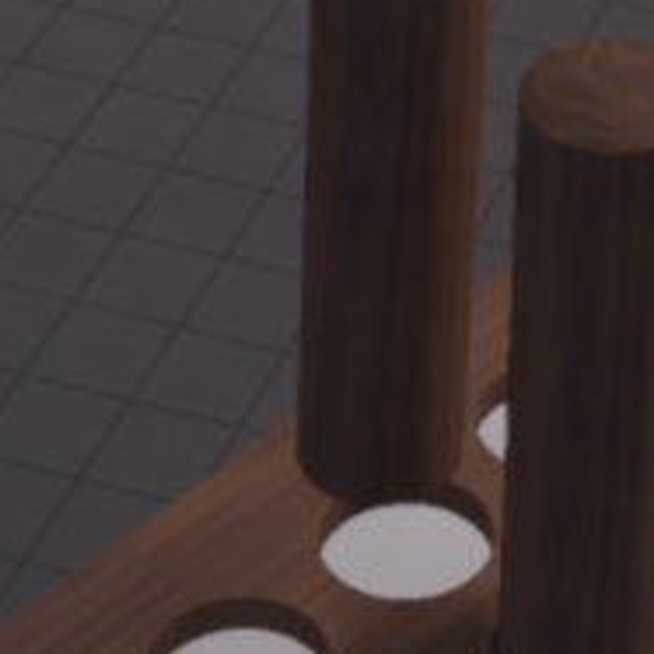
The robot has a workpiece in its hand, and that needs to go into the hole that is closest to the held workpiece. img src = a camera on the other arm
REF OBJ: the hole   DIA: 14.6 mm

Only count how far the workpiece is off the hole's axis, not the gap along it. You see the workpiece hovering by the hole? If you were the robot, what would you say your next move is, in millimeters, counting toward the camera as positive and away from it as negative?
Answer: +1.9 mm
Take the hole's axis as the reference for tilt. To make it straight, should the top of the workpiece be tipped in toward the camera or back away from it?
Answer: It should be tipped 2 degrees in toward the camera.
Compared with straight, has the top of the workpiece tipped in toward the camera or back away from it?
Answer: It has tipped 2 degrees back away from the camera.
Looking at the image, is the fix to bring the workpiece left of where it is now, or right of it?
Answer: The fix is to bring it right.
